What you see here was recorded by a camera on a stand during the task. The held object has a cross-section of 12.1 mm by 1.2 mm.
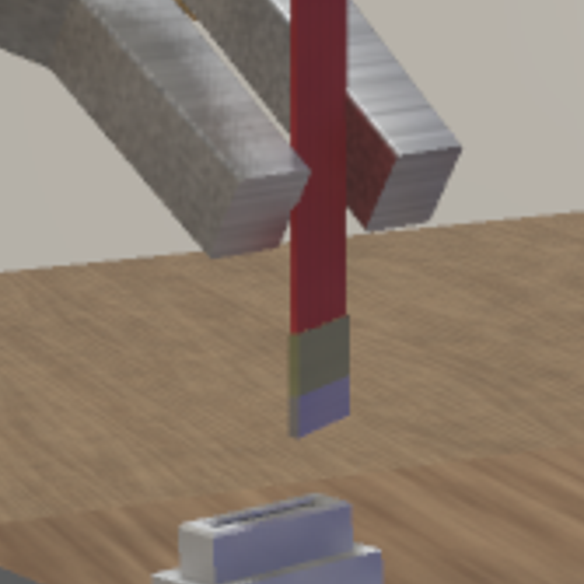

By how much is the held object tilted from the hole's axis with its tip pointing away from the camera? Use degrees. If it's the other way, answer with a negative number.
-2
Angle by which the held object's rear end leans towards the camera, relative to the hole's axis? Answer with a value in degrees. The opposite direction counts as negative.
-2
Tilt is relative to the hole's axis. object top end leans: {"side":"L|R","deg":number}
{"side":"R","deg":2}
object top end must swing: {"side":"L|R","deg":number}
{"side":"L","deg":2}
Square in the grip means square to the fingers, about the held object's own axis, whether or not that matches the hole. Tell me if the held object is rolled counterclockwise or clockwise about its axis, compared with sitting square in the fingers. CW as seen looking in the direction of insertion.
Counterclockwise
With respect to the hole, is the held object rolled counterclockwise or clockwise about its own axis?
Counterclockwise
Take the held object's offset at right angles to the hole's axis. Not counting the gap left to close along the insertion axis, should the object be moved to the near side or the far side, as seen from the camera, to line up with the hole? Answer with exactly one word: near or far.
far
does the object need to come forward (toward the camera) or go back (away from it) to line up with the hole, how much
back, 2.3 mm
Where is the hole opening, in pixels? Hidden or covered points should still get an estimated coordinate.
(265,512)
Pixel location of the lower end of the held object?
(318,426)
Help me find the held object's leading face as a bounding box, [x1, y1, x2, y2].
[288, 414, 348, 438]
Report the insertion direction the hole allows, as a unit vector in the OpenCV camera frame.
[0.04, 0.99, 0.10]
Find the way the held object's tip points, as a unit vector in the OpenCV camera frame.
[-0.01, 1.00, 0.07]
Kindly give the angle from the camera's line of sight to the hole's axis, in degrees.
76
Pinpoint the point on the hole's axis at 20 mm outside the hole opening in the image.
(256,310)
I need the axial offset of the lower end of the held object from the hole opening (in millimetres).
8.8
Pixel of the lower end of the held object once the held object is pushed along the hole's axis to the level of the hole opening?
(322,514)
